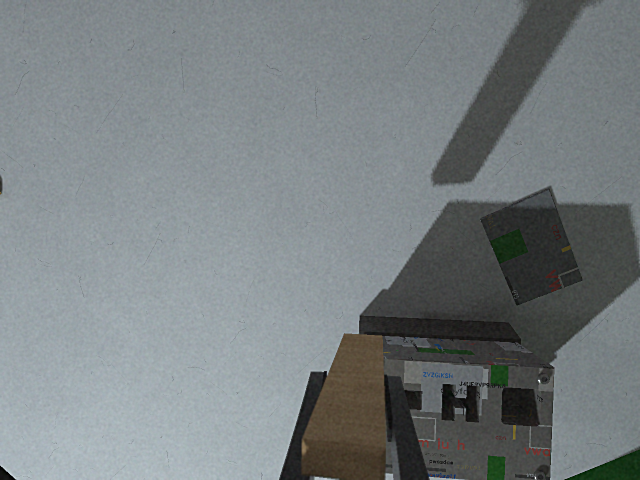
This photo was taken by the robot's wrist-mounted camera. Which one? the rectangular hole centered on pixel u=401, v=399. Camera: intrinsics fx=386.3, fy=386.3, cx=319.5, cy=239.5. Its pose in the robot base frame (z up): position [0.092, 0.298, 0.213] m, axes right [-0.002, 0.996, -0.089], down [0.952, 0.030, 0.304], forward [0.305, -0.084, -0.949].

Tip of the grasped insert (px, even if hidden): x=363, y=342
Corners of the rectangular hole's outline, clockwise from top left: x=381, y=388, x=422, y=391, x=421, y=410, x=381, y=407
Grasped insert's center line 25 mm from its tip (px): x=360, y=356
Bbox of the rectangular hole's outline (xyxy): [381, 388, 422, 410]
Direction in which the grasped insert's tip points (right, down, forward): [0.15, 0.01, 0.99]
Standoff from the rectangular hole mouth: 3.6 mm
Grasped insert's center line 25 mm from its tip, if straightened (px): x=364, y=358
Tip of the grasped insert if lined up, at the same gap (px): x=402, y=402
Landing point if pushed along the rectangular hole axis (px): x=362, y=340
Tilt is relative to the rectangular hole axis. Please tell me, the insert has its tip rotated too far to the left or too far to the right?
Too far to the right.
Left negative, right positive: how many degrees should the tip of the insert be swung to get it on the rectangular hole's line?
-4°
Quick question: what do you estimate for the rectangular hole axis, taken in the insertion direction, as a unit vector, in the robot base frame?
[0.29, 0.00, -0.96]
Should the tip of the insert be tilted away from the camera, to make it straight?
No
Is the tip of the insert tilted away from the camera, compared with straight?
Yes
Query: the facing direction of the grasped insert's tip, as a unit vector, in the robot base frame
[0.31, 0.07, -0.95]
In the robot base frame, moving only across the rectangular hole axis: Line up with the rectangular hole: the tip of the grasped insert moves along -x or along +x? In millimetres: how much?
27.7 mm +x
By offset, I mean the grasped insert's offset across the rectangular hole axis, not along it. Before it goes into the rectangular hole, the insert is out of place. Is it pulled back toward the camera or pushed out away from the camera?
Pulled back
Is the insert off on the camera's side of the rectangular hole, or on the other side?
the camera's side
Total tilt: 4°
